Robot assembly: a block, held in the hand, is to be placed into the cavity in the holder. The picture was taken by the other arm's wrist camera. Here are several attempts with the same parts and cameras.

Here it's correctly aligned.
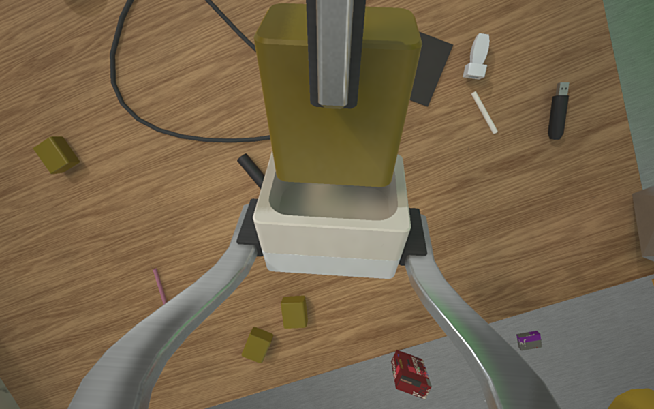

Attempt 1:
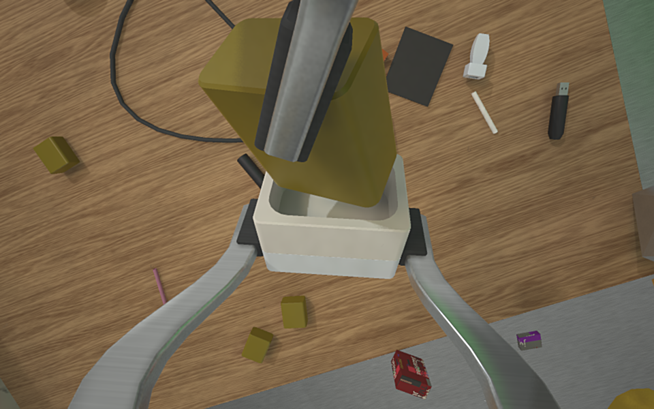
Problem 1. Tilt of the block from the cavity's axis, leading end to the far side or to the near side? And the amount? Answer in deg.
far side, 12°
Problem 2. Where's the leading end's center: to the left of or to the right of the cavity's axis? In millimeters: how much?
left, 0.2 mm
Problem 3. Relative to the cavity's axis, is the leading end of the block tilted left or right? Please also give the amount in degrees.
right, 15°

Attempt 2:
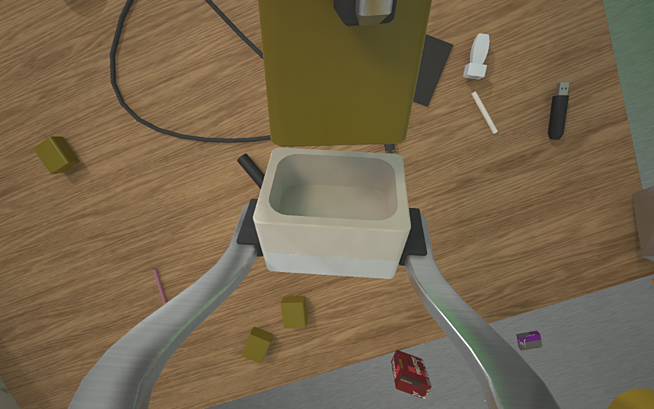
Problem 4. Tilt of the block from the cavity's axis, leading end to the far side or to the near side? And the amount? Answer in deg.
near side, 12°
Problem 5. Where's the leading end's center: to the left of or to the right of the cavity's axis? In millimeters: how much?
0.0 mm
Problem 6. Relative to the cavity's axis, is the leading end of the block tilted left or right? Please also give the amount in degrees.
left, 1°

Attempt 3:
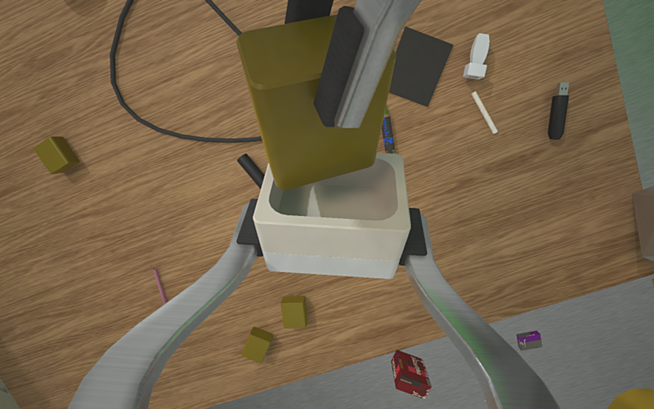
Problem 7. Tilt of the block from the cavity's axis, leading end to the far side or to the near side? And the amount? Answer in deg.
far side, 10°
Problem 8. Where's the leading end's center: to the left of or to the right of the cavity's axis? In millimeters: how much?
left, 4.0 mm
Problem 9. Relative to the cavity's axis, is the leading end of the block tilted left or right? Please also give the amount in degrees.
0°
